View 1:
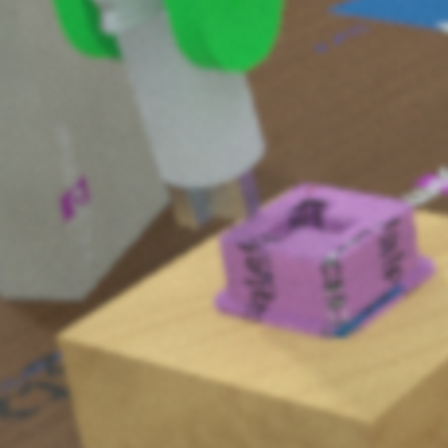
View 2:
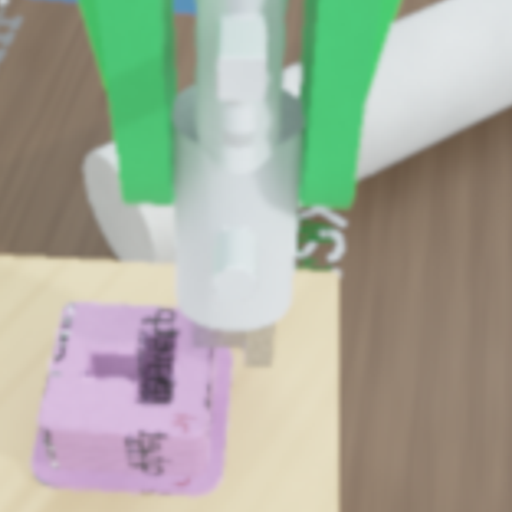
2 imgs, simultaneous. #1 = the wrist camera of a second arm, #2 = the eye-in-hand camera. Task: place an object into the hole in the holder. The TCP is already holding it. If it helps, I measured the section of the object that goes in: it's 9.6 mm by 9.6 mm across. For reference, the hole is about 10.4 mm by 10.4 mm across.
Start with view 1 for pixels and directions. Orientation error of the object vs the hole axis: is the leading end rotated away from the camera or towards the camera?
away

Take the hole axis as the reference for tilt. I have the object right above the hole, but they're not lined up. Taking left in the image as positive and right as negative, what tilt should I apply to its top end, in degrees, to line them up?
-6°

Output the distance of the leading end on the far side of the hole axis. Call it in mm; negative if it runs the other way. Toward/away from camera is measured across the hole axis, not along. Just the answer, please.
5

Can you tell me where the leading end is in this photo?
(227, 211)

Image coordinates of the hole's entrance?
(316, 220)

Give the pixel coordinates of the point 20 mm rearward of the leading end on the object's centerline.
(187, 77)

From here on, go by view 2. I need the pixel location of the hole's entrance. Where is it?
(130, 364)

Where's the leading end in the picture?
(232, 340)

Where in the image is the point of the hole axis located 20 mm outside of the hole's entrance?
(116, 248)

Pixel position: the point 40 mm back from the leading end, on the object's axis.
(240, 35)

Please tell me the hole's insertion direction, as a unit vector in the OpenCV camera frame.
[-0.01, 0.64, 0.76]

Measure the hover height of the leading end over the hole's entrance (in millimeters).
1 mm

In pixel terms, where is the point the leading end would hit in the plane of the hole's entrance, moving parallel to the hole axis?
(232, 344)

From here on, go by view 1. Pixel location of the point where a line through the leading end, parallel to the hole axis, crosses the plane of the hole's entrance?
(228, 217)
